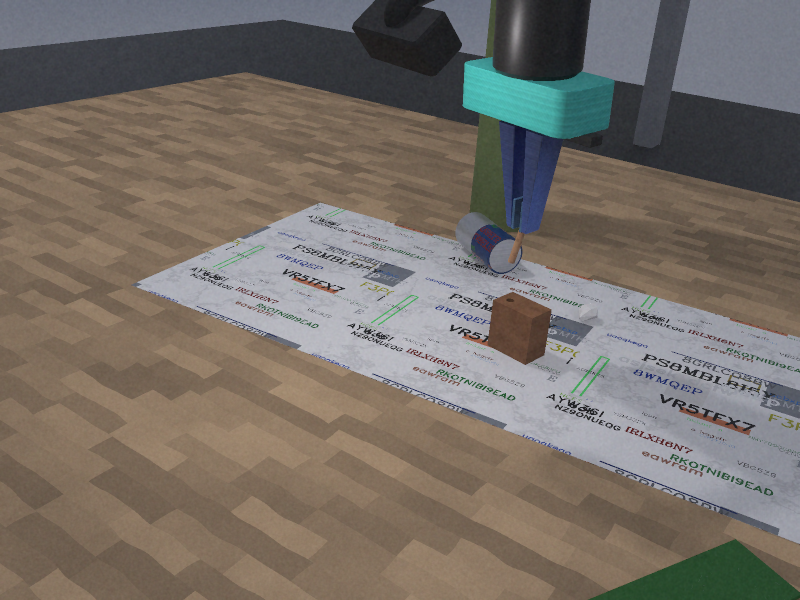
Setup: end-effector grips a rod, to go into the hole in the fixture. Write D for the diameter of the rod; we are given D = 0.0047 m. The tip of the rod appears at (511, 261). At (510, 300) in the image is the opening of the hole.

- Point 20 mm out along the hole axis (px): (513, 273)
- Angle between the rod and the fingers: 13°
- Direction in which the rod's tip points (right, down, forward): [-0.24, 0.83, 0.50]
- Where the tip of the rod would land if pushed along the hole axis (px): (506, 300)

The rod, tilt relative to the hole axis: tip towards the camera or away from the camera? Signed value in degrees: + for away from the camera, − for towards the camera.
2

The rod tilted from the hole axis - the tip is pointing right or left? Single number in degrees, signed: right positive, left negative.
-11

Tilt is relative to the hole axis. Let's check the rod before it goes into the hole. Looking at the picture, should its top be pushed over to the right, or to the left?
Left
